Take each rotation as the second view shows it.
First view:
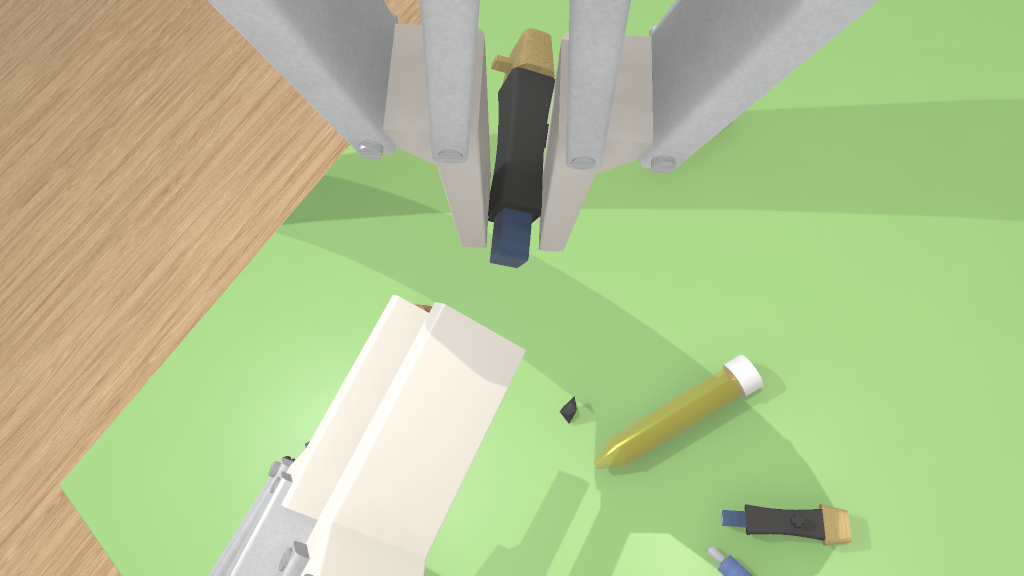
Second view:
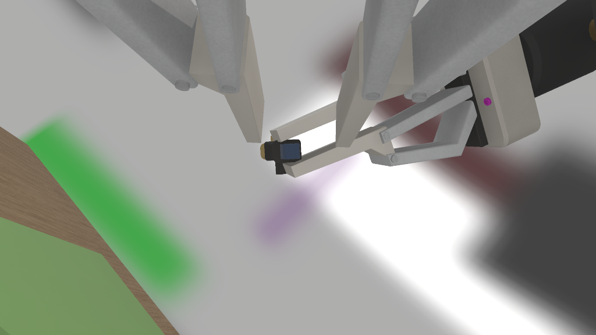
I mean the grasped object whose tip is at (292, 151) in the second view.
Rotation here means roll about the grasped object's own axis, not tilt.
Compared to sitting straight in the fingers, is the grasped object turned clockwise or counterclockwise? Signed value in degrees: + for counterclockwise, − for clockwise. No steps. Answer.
-19
